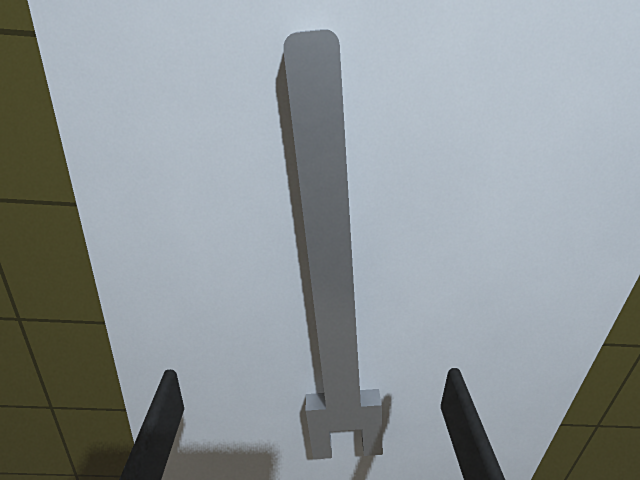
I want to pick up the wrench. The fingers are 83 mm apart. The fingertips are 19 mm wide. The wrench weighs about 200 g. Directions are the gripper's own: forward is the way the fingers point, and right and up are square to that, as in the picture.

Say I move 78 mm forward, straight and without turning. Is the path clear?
No.

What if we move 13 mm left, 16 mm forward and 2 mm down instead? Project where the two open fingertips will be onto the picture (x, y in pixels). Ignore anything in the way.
(157, 356) and (392, 355)

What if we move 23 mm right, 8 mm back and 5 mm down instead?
(252, 422) and (521, 420)
